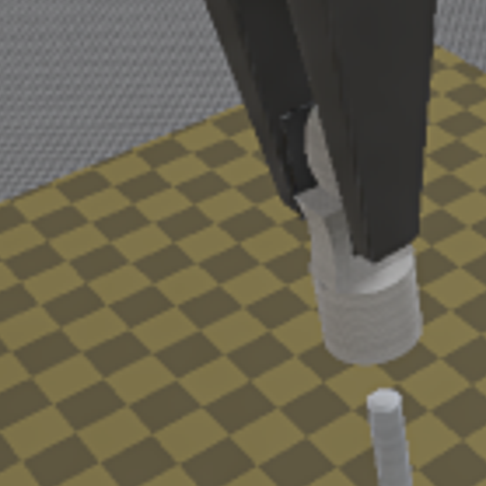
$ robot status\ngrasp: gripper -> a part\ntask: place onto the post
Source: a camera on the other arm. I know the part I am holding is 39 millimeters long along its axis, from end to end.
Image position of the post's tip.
(382, 397)
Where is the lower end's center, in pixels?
(373, 332)
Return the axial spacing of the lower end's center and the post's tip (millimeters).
13.0
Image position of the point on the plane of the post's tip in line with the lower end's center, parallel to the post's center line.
(383, 397)
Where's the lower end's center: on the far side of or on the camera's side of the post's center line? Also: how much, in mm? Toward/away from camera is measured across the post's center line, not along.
0.0 mm
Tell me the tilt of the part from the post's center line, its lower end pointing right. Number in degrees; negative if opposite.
0.0
